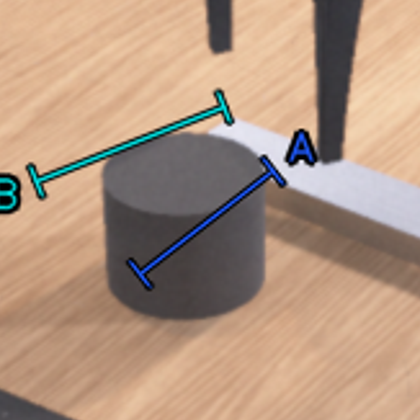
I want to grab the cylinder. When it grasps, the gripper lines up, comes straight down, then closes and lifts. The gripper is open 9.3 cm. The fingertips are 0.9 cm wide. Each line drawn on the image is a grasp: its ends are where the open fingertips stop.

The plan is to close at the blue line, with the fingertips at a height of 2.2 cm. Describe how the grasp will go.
It's held firmly, and lifts cleanly.
